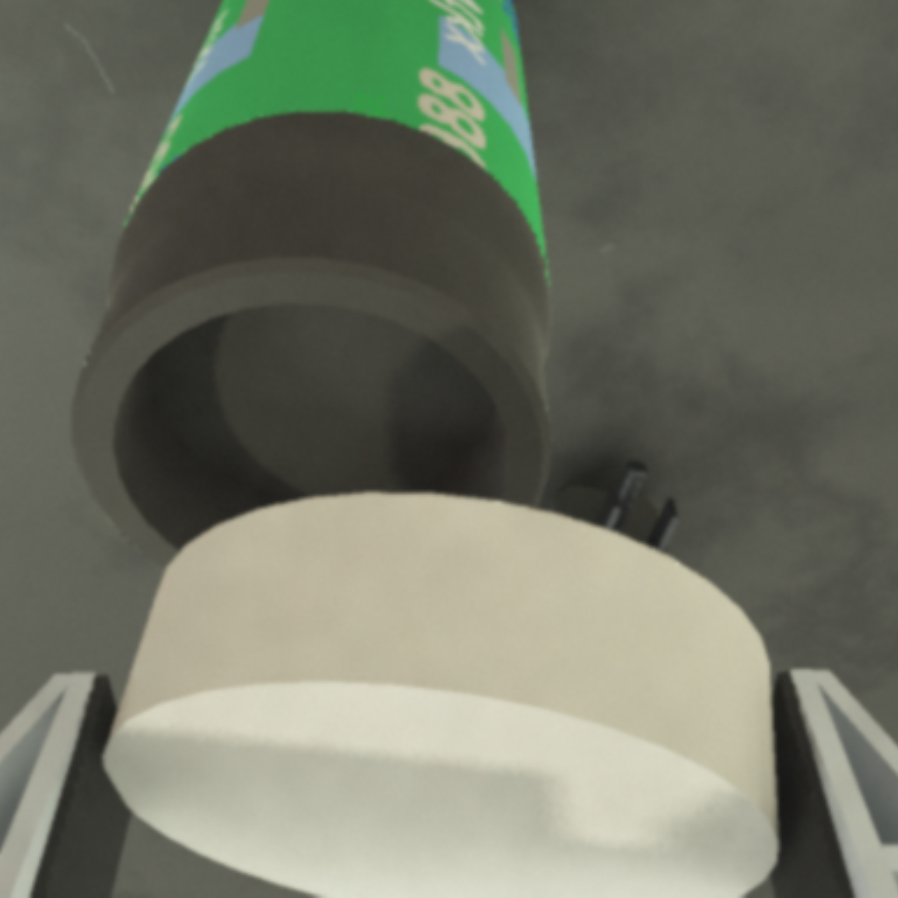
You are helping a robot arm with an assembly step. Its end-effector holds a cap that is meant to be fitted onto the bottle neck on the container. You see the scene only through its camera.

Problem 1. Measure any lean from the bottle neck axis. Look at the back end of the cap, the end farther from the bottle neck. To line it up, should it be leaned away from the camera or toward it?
Toward it

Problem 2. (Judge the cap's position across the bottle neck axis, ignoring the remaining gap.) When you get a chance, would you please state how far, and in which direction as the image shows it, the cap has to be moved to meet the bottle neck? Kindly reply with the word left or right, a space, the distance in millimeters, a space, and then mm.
left 14 mm

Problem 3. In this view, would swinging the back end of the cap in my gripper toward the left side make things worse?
Yes

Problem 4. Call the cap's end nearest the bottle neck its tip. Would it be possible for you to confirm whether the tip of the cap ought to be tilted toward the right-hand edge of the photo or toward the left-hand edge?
It ought to be tilted toward the left-hand edge.

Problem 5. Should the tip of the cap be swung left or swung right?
It should be swung left.
